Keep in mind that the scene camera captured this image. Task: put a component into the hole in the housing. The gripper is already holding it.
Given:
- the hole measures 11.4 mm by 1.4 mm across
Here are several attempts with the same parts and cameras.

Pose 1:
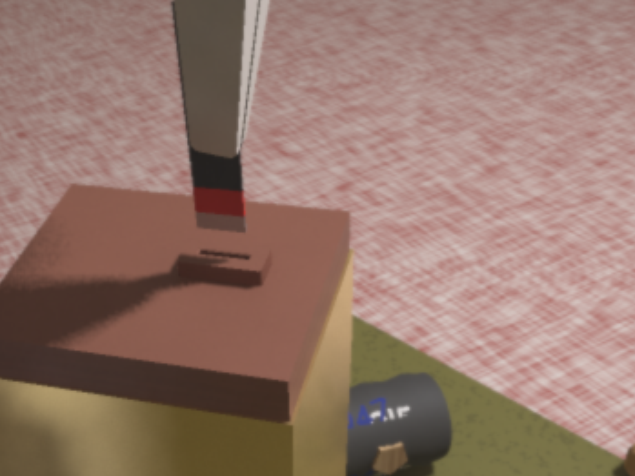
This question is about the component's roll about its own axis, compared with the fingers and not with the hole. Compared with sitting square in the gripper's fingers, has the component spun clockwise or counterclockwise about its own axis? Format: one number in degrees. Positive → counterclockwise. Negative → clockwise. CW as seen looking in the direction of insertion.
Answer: 0
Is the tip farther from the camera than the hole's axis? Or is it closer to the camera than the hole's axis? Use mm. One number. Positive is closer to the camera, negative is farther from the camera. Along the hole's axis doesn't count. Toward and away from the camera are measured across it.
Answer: 0.0
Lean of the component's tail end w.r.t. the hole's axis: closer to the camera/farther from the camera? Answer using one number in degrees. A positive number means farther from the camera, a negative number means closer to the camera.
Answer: 0
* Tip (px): (221, 229)
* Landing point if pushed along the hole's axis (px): (224, 254)

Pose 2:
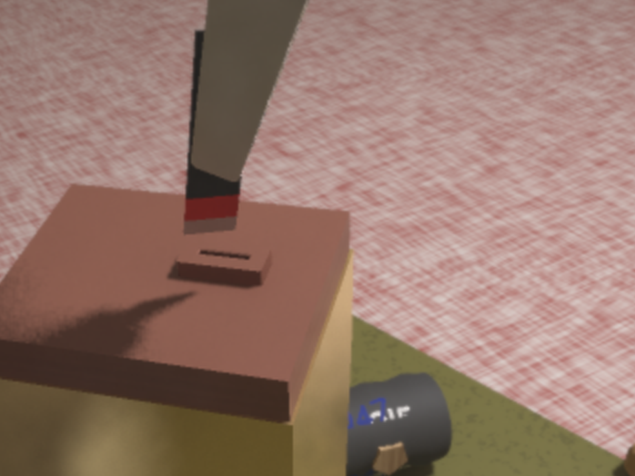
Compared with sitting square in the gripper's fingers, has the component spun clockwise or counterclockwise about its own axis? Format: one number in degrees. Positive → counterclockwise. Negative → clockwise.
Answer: +28
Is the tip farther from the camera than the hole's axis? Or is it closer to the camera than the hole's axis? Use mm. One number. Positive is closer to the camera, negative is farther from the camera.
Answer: +6.2
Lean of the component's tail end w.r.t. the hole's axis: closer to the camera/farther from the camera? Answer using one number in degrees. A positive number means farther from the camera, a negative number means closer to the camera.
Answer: -14
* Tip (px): (209, 231)
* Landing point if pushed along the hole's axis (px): (213, 272)
